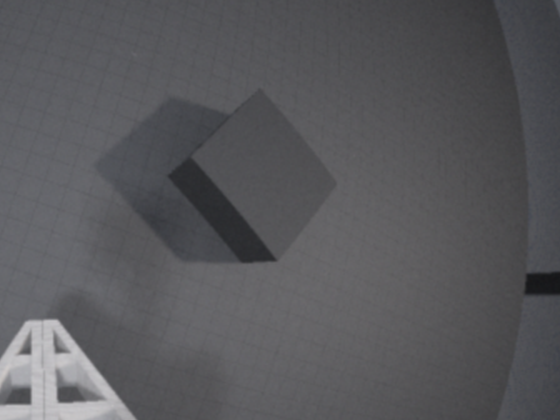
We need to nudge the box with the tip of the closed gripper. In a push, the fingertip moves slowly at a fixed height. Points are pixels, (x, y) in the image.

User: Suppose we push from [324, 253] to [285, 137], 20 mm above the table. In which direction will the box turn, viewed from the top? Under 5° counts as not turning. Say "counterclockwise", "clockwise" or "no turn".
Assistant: counterclockwise
